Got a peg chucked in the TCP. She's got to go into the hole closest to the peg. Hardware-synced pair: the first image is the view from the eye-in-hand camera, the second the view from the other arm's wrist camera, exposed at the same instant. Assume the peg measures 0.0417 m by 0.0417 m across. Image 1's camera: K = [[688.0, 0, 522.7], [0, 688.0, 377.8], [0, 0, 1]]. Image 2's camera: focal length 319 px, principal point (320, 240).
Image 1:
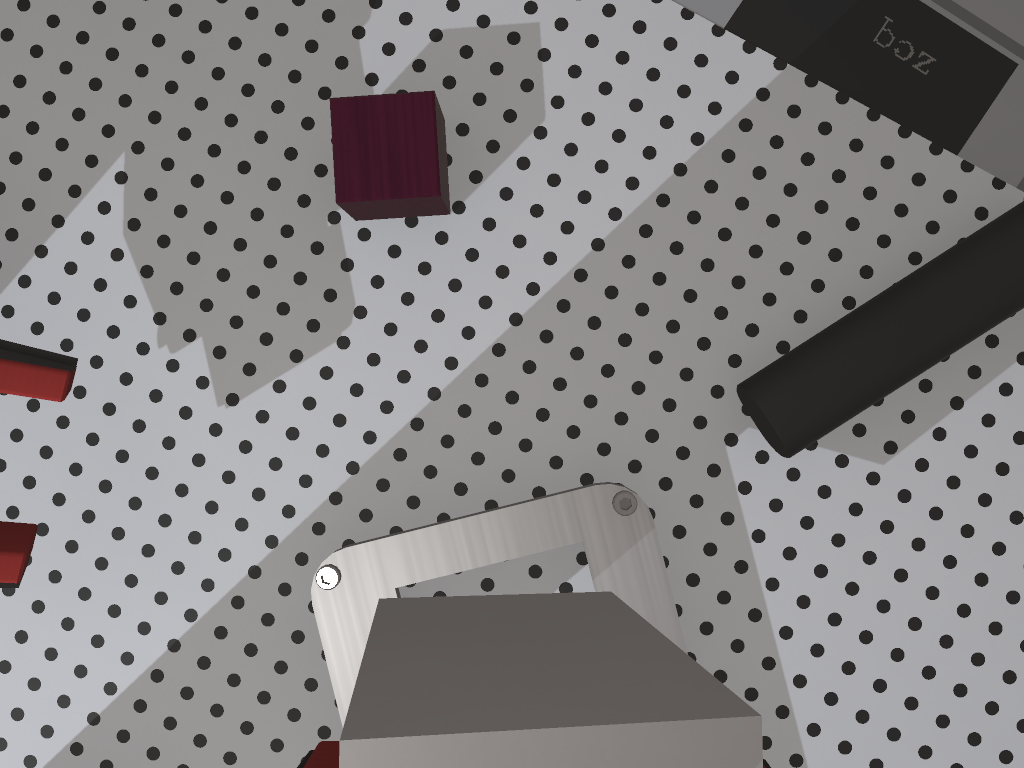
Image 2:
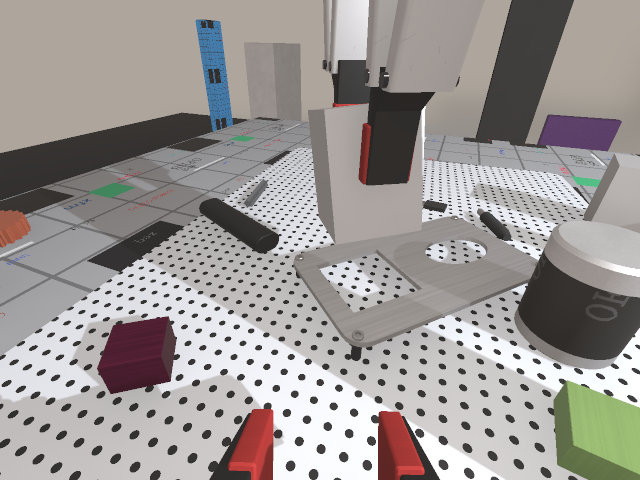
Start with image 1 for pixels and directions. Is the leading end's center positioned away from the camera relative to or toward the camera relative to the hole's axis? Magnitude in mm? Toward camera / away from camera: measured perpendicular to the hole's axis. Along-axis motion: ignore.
Toward, 4.7 mm
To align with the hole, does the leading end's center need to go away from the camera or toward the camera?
Away
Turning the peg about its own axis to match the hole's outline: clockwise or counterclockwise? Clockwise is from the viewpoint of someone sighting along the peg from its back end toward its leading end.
Counterclockwise
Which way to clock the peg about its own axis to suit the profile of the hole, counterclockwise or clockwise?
Counterclockwise
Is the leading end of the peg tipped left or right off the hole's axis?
Left
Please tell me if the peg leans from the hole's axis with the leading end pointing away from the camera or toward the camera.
Away
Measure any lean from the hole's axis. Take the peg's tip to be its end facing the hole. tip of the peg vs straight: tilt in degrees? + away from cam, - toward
+5.5°
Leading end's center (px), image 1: (497, 715)
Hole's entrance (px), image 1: (512, 659)
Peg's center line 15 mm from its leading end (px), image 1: (507, 754)
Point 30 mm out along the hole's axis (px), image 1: (506, 724)
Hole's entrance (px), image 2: (366, 276)
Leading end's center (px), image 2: (365, 223)
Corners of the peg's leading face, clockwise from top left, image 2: (318, 217), (387, 206), (421, 230), (335, 244)
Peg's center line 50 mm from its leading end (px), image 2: (360, 121)
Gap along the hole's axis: 37.0 mm
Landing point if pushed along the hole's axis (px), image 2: (359, 279)
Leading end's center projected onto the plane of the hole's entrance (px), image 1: (506, 638)
